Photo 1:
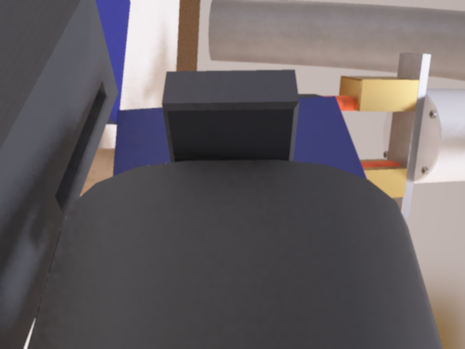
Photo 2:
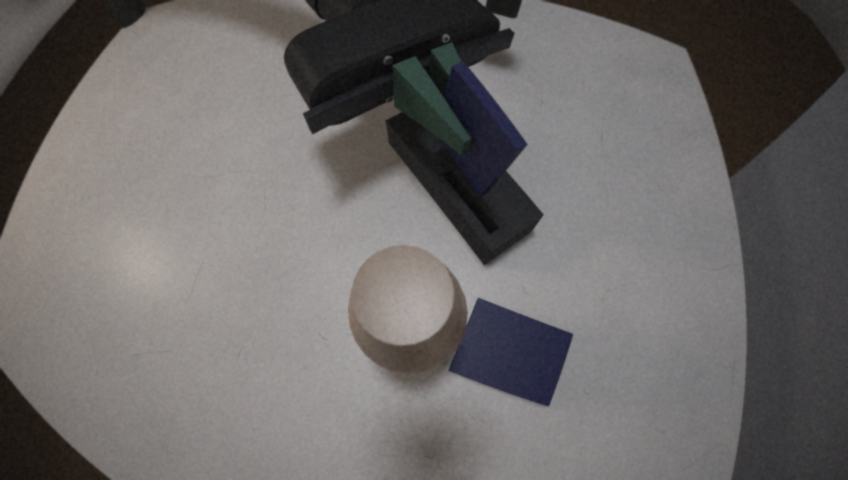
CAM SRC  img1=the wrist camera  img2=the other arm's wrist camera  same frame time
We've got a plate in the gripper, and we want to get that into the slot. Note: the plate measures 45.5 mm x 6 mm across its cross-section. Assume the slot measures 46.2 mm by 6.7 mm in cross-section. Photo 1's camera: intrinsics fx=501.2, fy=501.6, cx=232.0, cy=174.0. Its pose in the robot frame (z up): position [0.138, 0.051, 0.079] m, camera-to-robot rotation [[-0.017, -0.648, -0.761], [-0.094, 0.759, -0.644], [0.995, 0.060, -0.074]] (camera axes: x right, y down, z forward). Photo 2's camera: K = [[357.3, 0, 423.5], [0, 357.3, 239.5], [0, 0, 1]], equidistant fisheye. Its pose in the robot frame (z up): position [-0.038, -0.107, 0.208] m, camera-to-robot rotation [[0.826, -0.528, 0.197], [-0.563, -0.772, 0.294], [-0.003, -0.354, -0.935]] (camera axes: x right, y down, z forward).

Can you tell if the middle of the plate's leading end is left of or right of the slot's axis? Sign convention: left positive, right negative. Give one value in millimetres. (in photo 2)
+9.2
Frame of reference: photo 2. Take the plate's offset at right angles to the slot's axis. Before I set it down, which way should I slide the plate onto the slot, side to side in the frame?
Right
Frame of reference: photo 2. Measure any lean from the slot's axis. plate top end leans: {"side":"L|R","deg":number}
{"side":"R","deg":7.3}
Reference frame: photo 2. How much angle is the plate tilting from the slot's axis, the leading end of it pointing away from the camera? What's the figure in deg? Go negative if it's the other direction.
+8.9
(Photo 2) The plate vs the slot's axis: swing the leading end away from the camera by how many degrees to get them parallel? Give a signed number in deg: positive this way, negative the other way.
-8.9
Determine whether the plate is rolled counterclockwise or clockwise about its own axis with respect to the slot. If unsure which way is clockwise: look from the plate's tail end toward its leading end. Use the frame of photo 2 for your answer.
Clockwise
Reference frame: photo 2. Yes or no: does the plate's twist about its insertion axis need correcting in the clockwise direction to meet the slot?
No
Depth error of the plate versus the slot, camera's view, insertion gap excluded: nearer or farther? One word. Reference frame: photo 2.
farther
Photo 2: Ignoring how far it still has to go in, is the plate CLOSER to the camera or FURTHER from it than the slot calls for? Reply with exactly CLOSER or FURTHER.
FURTHER
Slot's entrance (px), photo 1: (85, 139)
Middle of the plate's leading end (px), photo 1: (115, 177)
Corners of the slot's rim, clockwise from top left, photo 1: (103, 79), (108, 95), (63, 211), (56, 196)
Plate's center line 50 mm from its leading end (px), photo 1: (308, 163)
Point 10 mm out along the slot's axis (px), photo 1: (119, 141)
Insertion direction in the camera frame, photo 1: [-1.00, -0.06, 0.07]
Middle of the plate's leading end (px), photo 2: (461, 161)
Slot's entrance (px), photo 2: (470, 199)
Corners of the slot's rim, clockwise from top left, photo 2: (442, 174), (451, 168), (499, 227), (490, 233)
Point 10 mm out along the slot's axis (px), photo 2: (472, 191)
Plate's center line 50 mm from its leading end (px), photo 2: (482, 117)
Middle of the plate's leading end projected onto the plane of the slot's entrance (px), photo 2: (459, 174)
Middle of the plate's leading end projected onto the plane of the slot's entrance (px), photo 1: (61, 174)
